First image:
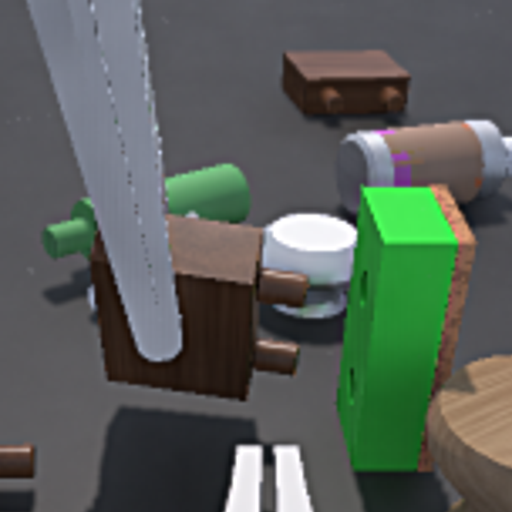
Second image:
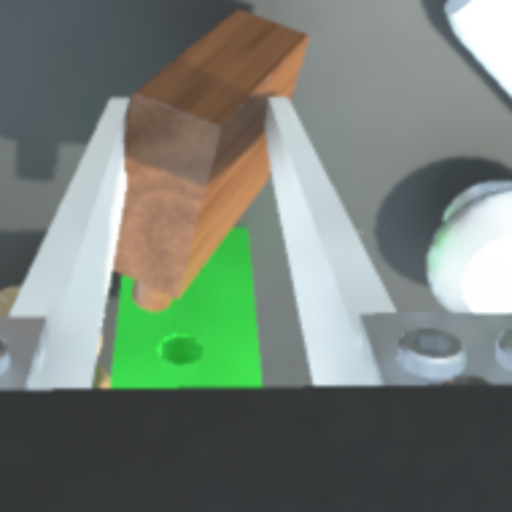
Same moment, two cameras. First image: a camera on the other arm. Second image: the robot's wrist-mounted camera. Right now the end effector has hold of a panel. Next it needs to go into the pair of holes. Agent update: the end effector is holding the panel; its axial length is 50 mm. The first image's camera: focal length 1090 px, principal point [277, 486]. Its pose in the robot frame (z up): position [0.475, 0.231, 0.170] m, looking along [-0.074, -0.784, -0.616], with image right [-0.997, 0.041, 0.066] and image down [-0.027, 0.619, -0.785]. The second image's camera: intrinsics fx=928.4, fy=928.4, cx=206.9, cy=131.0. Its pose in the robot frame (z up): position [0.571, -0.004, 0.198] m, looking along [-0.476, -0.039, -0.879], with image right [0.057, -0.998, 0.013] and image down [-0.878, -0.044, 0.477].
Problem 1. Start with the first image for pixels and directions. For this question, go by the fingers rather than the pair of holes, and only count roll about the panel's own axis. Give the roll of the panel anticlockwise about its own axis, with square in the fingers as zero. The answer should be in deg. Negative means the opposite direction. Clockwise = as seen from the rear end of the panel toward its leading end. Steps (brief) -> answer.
Across its leading end, its midline runs from [299, 340] to [304, 315]
Square in the fingers, that would run from [300, 335] to [303, 320]
So it's rolled about 24° clockwise
Final answer: -24

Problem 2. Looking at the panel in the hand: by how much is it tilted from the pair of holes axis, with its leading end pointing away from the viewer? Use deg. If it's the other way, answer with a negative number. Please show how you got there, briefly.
If it were straight, the panel would be seen about 82° from end-on
It's seen about 91° from end-on
Its rear end leans 91 - 82 = 9° away from the viewer, so its leading end points toward the viewer
Final answer: -9

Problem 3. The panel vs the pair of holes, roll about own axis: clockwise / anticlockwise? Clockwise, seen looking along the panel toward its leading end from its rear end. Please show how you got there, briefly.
Across its leading end, its midline runs from [299, 340] to [304, 315]
Matched to the pair of holes, that would run from [300, 335] to [303, 320]
So it's rolled about 24° clockwise
Final answer: Clockwise

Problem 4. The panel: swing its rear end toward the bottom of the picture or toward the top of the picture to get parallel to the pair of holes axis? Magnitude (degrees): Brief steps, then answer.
Leading end at [302, 327]
30 mm back along its center line: [183, 310]
If it were straight, that would be at [181, 326]
The difference has a component of 17.0 px toward the top of the picture
At about 4.05 px/mm, that's 17.0 / 4.05 = 4.2 mm
Its rear end leans asin(4.2 / 30) = 8° that way, so its leading end points toward the bottom of the picture
Final answer: 8 degrees down

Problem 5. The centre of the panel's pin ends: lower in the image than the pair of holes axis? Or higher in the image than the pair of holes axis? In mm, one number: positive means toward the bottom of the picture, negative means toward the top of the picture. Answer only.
-2.7

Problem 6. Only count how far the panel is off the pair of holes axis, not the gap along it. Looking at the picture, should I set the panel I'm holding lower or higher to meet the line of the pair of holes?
lower
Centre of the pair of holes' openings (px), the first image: [357, 339]
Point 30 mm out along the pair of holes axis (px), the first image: [238, 338]
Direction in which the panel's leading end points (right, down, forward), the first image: [0.99, 0.15, -0.02]
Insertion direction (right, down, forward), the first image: [0.99, -0.01, 0.12]
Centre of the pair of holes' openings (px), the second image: [181, 305]
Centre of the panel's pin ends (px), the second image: [180, 262]
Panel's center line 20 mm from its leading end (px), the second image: [198, 187]
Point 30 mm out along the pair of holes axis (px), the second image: [179, 193]
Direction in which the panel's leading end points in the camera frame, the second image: [-0.21, 0.84, 0.50]
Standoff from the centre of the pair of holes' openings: 14.4 mm
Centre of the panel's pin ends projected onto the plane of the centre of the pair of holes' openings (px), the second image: [181, 314]
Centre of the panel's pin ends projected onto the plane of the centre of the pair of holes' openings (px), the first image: [358, 328]

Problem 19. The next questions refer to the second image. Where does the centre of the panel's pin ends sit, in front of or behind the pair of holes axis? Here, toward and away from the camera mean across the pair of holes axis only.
In front
